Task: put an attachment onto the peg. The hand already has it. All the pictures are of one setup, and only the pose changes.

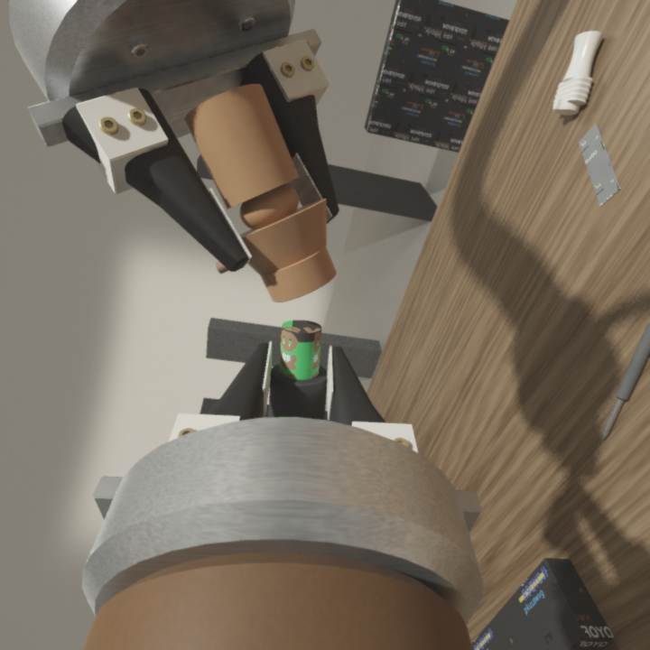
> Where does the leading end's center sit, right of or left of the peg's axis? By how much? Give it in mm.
Right, 0.1 mm
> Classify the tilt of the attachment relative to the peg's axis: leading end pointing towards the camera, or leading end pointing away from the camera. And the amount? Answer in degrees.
Away, 1°
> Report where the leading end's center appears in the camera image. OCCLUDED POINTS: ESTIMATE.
(304, 286)

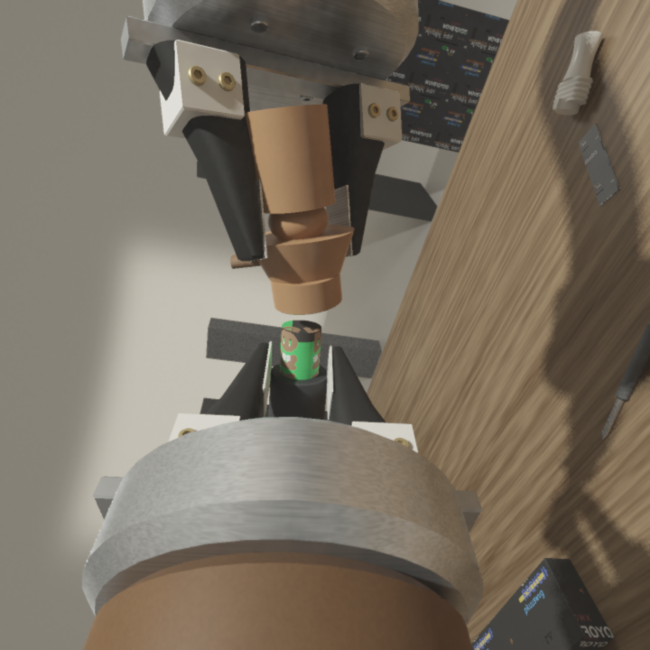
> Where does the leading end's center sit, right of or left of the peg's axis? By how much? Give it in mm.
Right, 1.8 mm
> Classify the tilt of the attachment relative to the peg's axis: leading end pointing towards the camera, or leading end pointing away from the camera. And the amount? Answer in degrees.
Away, 6°
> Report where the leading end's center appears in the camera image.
(308, 301)

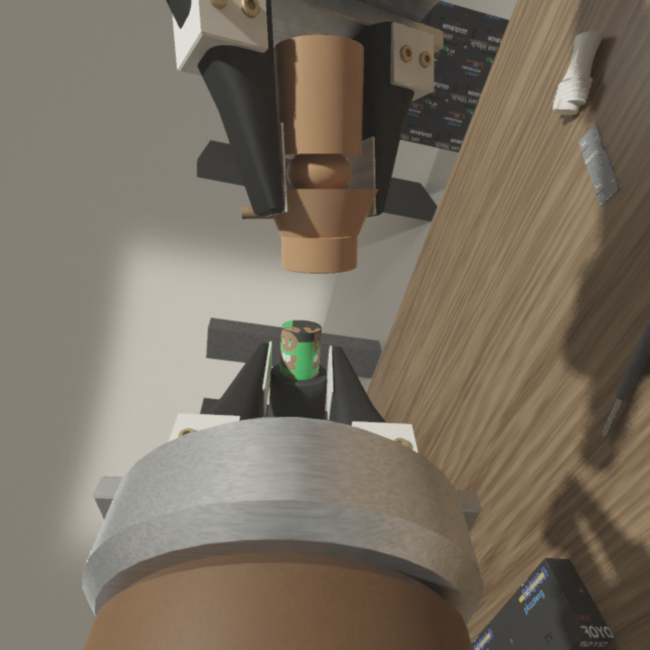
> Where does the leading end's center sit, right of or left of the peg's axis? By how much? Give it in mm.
Right, 4.9 mm
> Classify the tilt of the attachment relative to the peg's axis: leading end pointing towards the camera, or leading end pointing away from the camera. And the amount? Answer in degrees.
Towards, 1°
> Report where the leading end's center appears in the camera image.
(319, 266)

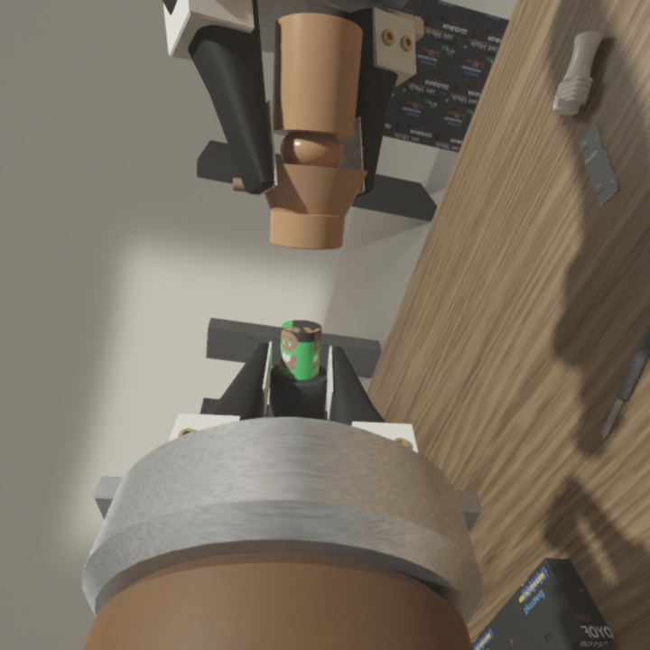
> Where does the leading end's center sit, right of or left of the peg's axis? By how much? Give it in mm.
0.0 mm
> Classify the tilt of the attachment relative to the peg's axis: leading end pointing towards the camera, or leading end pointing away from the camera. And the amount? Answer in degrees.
0°
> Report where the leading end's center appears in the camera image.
(306, 243)
